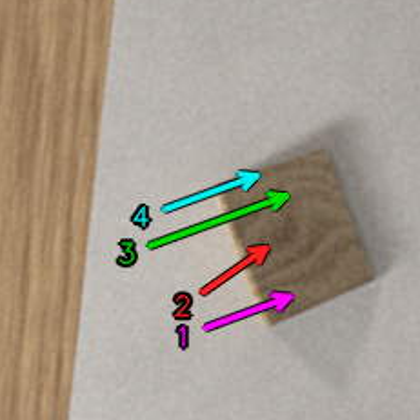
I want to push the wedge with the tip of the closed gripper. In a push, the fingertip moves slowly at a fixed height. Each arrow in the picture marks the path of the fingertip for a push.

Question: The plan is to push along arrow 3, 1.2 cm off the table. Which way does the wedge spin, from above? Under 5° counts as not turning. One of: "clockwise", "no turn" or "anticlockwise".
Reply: clockwise
